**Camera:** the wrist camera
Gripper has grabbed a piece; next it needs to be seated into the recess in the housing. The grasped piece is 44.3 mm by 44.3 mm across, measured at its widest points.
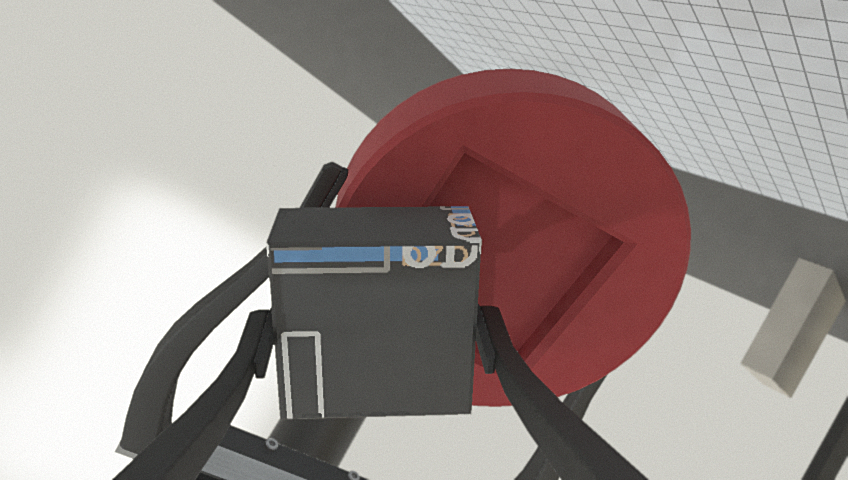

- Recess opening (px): (493, 276)
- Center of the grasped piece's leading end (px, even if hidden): (375, 289)
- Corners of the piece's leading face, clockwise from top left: (283, 210), (463, 208), (456, 360), (294, 363)
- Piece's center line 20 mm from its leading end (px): (375, 331)
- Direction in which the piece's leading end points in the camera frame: [-0.05, -0.38, 0.92]
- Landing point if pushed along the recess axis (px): (375, 283)
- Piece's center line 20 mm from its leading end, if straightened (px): (372, 338)

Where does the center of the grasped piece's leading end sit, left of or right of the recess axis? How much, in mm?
Left, 30 mm

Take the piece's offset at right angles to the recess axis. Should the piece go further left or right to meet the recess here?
right

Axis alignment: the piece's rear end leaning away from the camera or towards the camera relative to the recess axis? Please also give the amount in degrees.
Towards, 5 deg

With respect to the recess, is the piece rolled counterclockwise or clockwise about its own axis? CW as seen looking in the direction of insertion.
Counterclockwise

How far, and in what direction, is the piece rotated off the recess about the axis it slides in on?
30 degrees counterclockwise

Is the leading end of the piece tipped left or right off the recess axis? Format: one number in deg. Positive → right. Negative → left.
-3
